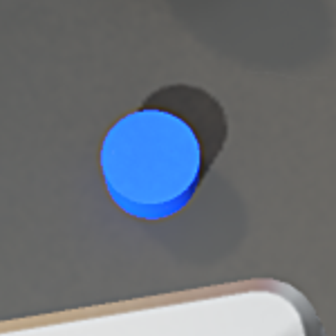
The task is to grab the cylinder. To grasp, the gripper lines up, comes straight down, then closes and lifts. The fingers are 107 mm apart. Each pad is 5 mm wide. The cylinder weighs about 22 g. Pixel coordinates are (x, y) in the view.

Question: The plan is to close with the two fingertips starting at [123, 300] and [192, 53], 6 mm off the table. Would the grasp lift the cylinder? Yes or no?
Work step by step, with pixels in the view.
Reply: Way in: clear.
The fingers overlap it by 16 mm from their tips.
Width at the pads: 37 mm
Once gripped, the pads press on it about 5° from head-on.
Weight: about 22 g
Center of mass: [151, 165], 3 mm horizontally from the middle of where it's gripped
The pads can hold that.
Answer: Yes
